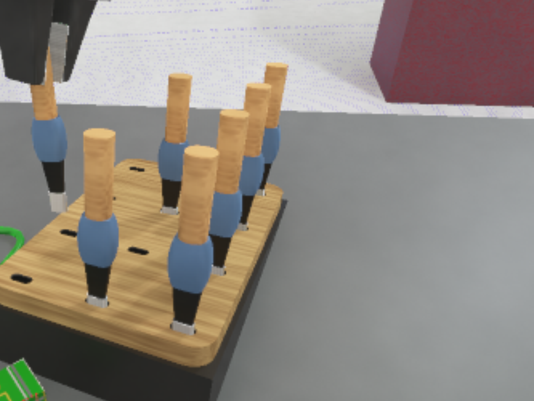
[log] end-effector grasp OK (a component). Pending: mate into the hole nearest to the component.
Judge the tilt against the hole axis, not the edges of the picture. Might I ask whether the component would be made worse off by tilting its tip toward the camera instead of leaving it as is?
Yes
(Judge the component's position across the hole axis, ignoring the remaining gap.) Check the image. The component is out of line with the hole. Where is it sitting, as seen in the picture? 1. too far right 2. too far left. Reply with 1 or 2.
2
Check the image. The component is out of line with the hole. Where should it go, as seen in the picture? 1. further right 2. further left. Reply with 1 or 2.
1
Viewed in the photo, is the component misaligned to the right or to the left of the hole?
Left
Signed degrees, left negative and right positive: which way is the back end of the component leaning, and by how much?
-6°
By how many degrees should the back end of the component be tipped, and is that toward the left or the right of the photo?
6°, toward the right.
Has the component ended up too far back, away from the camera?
Yes
